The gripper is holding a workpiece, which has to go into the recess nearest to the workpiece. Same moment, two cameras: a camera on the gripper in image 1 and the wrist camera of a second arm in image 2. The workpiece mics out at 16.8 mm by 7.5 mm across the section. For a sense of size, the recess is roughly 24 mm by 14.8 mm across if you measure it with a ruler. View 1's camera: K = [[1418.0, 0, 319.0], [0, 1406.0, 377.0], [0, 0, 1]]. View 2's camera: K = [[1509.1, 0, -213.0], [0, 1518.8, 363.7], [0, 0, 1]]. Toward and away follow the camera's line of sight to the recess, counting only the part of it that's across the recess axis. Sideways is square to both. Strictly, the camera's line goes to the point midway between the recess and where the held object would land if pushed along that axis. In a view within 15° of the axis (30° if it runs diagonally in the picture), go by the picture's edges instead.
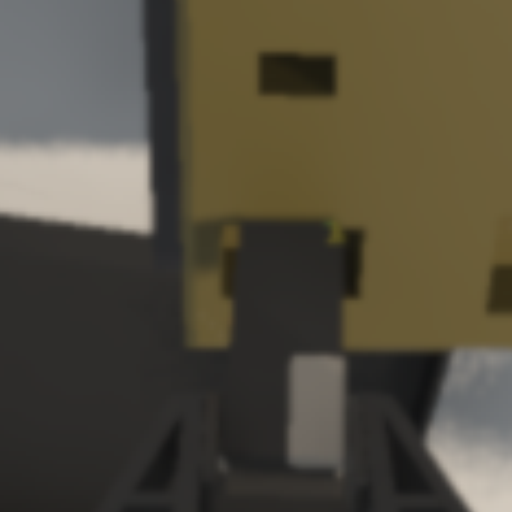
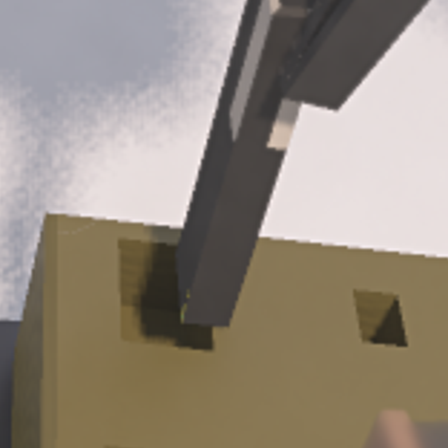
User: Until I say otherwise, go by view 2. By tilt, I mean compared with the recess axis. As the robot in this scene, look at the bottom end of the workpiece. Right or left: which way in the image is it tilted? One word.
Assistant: right
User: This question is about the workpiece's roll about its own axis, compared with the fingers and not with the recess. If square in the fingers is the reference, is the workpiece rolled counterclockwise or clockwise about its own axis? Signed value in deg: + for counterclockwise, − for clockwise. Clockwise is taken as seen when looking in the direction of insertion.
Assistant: 0.0
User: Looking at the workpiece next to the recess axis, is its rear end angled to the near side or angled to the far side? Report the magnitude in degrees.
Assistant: 1.8° to the far side
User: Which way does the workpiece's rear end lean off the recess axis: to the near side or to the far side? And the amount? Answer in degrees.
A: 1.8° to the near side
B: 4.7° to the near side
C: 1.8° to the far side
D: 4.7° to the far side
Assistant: C
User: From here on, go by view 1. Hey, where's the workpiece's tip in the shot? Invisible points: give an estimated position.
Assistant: (290, 236)
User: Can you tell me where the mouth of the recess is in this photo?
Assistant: (292, 263)
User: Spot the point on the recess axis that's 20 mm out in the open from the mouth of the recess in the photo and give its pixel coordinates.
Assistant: (294, 334)
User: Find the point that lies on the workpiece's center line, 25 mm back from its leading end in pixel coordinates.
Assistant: (287, 327)
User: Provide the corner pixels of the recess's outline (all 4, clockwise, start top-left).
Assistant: (220, 225), (365, 228), (360, 299), (221, 298)
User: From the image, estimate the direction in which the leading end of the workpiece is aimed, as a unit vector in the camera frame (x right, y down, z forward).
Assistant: [0.01, -0.64, 0.77]
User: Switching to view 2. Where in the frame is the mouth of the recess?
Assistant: (164, 292)
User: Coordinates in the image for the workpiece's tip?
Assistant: (200, 293)
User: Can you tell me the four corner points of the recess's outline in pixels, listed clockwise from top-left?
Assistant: (118, 238), (205, 247), (214, 351), (121, 340)
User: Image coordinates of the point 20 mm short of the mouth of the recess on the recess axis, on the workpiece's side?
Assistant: (193, 202)
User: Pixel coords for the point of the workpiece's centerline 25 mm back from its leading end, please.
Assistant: (236, 173)
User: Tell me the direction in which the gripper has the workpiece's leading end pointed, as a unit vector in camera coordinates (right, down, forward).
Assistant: [-0.02, 0.70, 0.72]
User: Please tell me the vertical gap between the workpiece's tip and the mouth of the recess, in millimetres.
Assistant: 0.5
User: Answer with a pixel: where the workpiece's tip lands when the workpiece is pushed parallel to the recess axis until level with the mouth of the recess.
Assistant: (199, 295)
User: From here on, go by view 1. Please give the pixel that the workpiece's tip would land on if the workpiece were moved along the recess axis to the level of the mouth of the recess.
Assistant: (290, 235)
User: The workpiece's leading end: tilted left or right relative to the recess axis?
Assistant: right
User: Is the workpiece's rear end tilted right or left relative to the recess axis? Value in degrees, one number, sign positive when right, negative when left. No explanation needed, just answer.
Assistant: -2.3
